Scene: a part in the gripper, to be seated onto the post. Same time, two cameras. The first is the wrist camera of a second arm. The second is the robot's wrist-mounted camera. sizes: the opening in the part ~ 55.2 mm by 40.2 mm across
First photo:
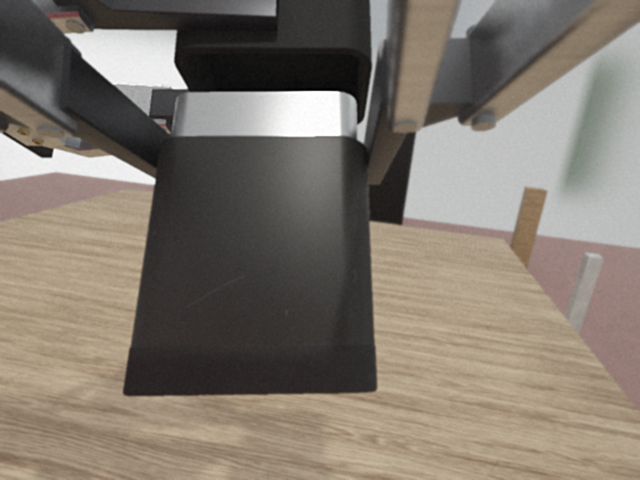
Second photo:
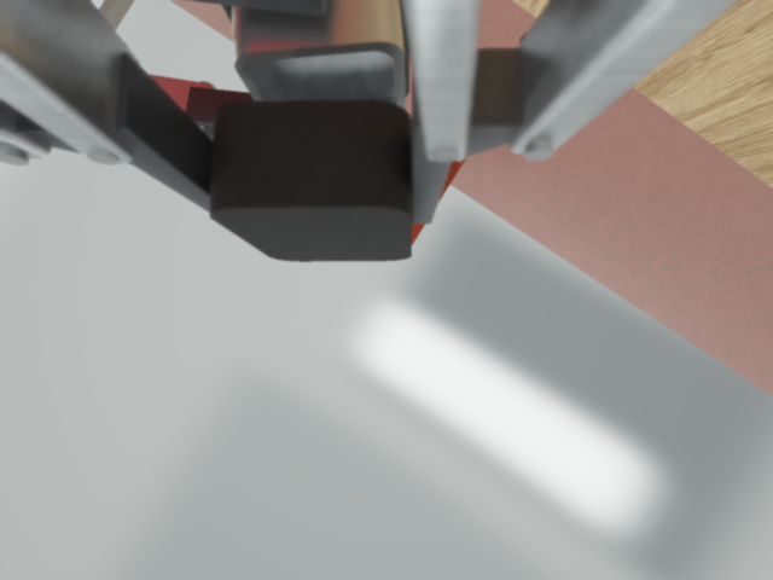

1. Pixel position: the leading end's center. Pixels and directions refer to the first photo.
[279, 95]
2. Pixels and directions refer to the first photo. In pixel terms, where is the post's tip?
[273, 131]
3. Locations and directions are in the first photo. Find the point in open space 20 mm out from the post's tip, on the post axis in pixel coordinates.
[275, 81]
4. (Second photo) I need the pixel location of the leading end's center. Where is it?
[329, 156]
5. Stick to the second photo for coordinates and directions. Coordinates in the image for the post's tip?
[334, 110]
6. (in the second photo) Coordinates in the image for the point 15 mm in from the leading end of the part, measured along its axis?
[328, 210]
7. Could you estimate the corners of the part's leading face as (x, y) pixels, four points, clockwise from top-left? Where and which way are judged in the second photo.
[200, 100], [411, 98], [411, 192], [278, 193]
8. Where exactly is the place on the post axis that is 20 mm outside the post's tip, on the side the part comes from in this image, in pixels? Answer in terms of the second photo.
[339, 180]
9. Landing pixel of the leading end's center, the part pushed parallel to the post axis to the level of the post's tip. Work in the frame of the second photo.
[326, 114]
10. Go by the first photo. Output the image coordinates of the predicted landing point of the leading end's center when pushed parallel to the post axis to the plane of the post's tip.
[278, 126]
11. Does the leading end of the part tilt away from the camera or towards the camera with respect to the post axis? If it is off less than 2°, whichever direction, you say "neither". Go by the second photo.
neither
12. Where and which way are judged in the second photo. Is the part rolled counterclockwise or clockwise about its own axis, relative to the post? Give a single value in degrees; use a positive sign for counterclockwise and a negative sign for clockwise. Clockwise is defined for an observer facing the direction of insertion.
0.0
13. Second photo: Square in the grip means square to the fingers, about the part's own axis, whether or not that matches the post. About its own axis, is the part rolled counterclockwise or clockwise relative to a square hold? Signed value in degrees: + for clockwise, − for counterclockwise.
0.0
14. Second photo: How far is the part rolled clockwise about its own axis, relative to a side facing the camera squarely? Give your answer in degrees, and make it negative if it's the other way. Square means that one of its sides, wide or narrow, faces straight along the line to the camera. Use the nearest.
-10.0
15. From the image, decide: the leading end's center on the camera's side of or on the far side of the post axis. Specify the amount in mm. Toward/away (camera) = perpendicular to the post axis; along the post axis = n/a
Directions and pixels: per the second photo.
2.4 mm to the far side
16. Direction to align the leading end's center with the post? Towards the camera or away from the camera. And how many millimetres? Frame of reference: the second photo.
2.4 mm towards
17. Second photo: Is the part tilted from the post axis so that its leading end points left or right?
right
